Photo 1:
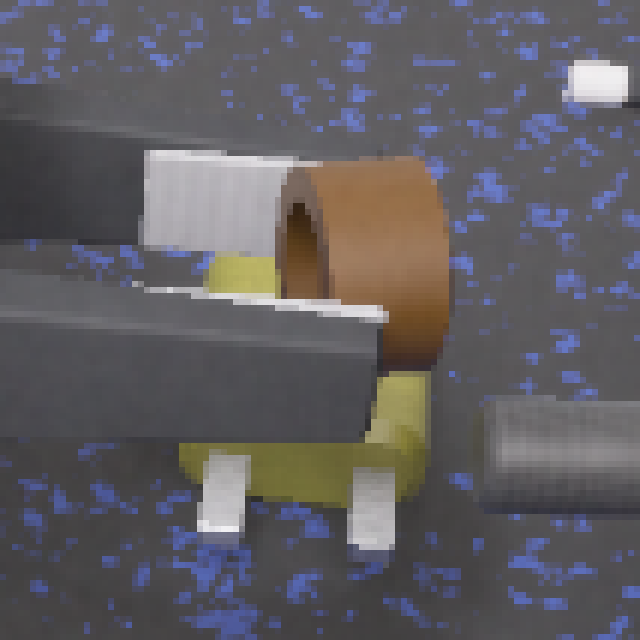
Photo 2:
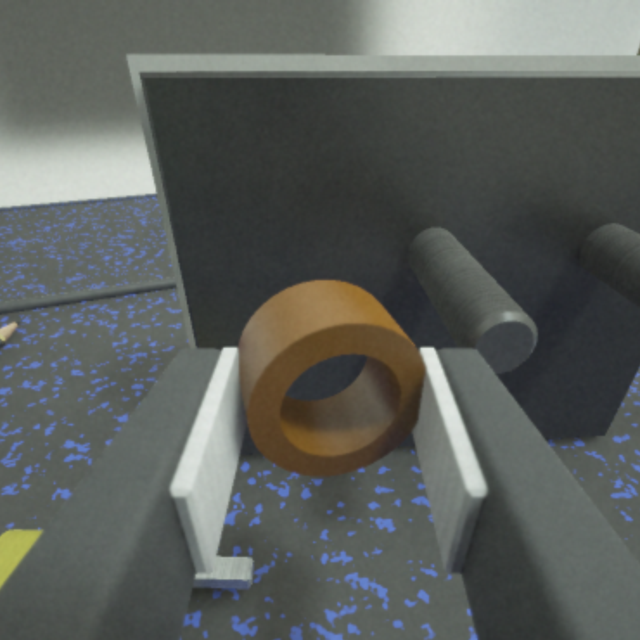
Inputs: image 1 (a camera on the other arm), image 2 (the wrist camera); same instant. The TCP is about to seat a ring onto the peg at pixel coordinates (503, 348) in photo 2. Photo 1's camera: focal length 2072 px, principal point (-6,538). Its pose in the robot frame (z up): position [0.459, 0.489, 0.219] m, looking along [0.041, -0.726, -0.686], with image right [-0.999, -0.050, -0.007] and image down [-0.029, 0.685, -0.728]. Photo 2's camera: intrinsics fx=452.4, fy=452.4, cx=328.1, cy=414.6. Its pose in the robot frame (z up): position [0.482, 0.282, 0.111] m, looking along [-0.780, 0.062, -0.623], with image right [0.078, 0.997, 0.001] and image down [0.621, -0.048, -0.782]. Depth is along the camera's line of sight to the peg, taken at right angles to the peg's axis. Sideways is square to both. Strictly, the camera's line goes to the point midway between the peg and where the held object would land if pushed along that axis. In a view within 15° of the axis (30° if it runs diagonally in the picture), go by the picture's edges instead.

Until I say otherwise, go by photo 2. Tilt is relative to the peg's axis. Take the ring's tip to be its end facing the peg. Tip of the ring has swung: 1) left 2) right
1
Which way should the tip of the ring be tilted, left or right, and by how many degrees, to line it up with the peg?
Right, 9 degrees
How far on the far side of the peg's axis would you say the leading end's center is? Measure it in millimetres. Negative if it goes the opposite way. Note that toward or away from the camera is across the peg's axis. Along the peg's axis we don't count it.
-16.1
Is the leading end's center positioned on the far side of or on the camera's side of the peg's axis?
Camera's side
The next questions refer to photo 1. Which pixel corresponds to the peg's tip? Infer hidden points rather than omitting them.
(477,455)
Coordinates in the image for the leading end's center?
(417,264)
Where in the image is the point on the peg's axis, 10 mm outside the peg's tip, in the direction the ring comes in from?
(384,453)
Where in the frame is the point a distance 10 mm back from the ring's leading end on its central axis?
(335,271)
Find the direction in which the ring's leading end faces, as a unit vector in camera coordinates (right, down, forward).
[0.99, -0.09, 0.09]
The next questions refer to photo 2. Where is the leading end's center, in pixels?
(317,357)
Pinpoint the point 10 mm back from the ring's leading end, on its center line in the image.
(334,392)
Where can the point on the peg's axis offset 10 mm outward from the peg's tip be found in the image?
(527,380)
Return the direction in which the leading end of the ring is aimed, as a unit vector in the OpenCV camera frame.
[-0.26, -0.60, 0.76]
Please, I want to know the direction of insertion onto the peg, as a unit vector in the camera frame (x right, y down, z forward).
[-0.08, -0.62, 0.78]
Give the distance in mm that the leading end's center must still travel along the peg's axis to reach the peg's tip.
3.4 mm
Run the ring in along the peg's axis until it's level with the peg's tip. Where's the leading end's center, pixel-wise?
(316,346)
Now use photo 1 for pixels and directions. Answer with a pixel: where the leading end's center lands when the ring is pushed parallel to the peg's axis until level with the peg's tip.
(446,265)
